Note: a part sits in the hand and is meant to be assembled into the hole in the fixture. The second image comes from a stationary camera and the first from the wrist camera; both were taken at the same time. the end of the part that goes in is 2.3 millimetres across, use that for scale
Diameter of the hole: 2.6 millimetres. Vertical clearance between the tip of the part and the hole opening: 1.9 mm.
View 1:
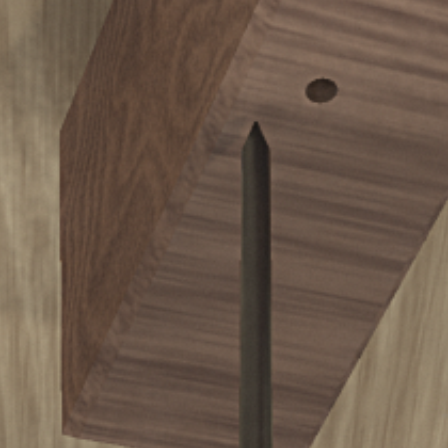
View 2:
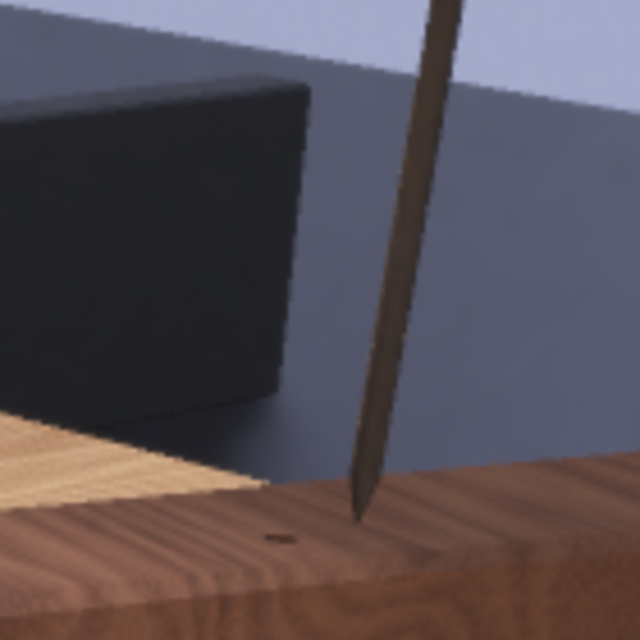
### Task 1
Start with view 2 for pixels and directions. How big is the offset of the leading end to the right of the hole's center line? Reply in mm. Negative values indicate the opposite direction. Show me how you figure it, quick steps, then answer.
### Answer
Leading end at (356, 523), hole at (281, 538)
Gap along the axis ≈ 1.9 mm
Pushed straight in, it lands at (353, 550)
Its miss has a component of 72.7 px right
Scale that way ≈ 14.06 px/mm
Offset = 72.7 / 14.06 = 5.2 mm
Final answer: 5.2

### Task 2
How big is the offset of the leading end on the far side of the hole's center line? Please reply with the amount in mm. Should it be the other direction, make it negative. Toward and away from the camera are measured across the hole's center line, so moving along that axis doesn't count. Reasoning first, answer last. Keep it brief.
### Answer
View 2: leading end at (356, 523), hole at (281, 538)
View 1: leading end at (255, 123), hole at (321, 90)
Let g be the gap along the axis, d the offset away from view 2's camera, and s the offset to the right in view 2
s ≈ 5.2 mm
In view 2 it looks 1.4 mm out along the axis: 0.97 g + 0.24 d = 1.4
In view 1 it looks 1.7 mm out along the axis: 0.67 g + 0.67 d + 0.32 s = 1.7
Solving: g = 1.9 mm, d = -1.8 mm
Final answer: -1.8

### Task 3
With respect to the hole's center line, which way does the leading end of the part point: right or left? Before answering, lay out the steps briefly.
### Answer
Leading end at (356, 523)
30 mm back along its center line: (433, 82)
If it were straight, that would be at (409, 75)
The difference has a component of 23.9 px right
At about 15.05 px/mm, that's 23.9 / 15.05 = 1.6 mm
Its rear end leans asin(1.6 / 30) = 3° that way, so its leading end points left
Final answer: Left

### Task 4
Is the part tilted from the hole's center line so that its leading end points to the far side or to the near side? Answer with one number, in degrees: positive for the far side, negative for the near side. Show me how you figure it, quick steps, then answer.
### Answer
If it were straight, the part would be seen about 77° from end-on
It's seen about 73° from end-on
Its rear end leans 77 - 73 = 4° to the near side, so its leading end points to the far side
Final answer: 4

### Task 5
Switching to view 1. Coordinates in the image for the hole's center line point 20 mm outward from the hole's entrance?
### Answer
(350, 276)

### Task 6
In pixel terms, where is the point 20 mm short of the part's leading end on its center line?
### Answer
(255, 309)

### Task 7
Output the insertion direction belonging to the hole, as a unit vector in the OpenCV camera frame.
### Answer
[-0.08, -0.58, 0.81]

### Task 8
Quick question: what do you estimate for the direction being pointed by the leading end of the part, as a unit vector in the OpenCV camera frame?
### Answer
[0.00, -0.57, 0.82]

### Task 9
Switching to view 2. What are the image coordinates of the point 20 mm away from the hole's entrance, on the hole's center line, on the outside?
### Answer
(313, 249)

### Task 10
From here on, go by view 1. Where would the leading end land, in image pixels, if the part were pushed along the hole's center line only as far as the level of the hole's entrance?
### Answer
(254, 106)

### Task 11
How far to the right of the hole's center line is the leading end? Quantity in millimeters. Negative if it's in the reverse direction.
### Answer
-5.5

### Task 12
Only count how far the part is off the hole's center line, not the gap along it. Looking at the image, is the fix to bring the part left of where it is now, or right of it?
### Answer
The fix is to bring it right.

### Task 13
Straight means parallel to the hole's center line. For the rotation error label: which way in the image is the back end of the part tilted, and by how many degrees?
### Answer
Left, 4°

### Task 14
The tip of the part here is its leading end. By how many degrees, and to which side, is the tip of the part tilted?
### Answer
4° to the right
